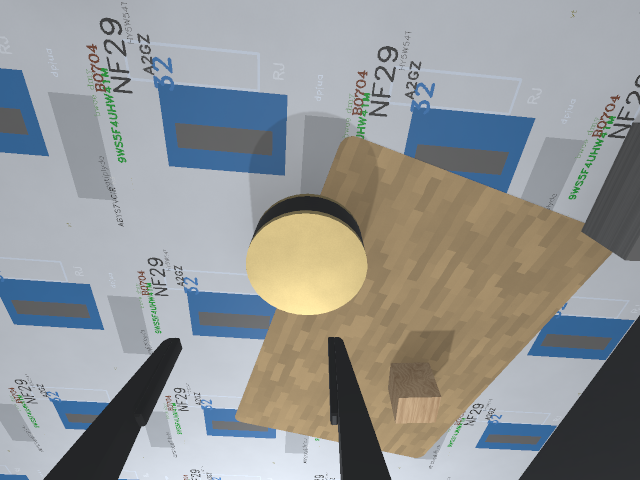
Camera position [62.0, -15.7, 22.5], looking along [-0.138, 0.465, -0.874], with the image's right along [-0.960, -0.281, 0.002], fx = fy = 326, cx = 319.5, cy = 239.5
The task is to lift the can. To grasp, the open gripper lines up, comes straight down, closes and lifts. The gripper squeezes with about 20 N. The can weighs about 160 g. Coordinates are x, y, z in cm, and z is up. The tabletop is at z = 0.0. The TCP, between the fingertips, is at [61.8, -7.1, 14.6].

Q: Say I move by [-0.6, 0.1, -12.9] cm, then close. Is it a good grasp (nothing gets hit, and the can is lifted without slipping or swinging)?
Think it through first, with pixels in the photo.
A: Open fingertips: [260, 201] and [331, 201]
Their height above the table: 1.7 cm
Way in: clear.
The fingers overlap it by 1.8 cm from their tips.
They only catch its edge, so the first finger pushes it aside.
Answer: No

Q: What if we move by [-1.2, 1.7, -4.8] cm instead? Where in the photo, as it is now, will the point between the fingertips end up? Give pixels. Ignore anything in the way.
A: [289, 296]

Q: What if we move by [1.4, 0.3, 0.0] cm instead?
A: [210, 339]

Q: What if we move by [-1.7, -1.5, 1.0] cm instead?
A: [315, 344]

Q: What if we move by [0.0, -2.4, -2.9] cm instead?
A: [279, 240]

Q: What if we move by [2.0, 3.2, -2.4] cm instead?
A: [205, 341]

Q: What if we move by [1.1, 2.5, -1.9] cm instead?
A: [225, 344]

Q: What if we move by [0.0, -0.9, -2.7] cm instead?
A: [271, 273]

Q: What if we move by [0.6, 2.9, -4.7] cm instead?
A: [247, 308]
